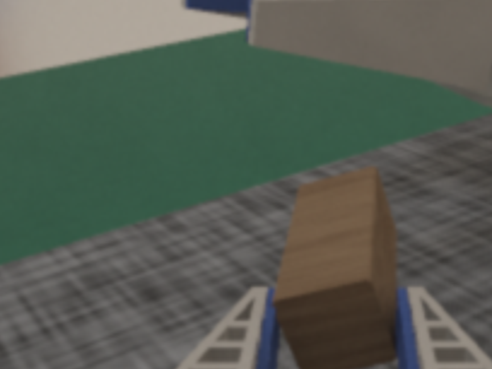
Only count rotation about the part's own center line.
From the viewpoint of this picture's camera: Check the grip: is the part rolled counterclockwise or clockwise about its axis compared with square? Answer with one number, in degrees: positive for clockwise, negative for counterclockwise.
-17
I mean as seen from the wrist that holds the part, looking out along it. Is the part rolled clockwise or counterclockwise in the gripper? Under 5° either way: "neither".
Counterclockwise
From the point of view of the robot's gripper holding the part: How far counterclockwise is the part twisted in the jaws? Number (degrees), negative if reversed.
17
